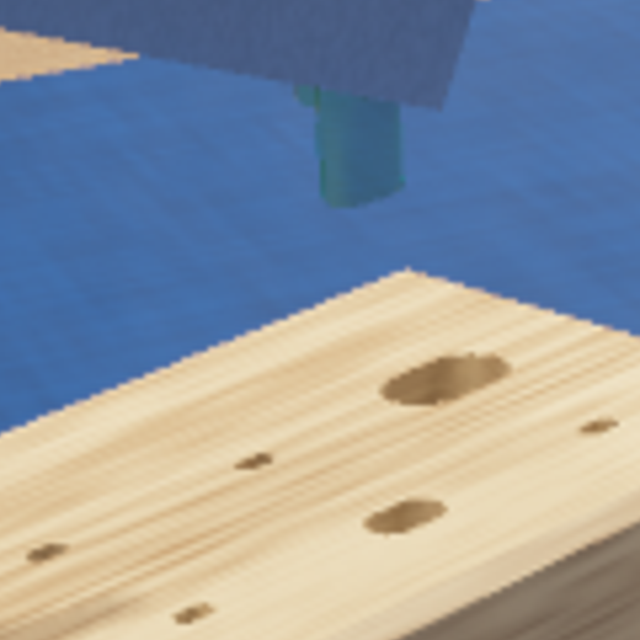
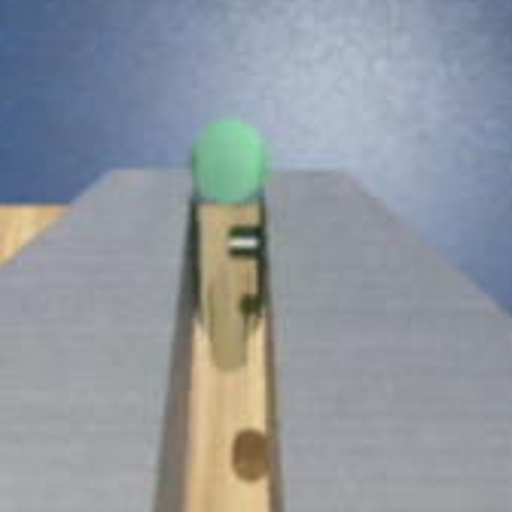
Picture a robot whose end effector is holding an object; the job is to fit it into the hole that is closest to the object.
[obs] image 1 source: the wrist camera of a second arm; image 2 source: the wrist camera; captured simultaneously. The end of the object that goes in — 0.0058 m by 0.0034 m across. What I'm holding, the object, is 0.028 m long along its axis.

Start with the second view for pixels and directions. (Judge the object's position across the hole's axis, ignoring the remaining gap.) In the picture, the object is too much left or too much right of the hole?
Too much left
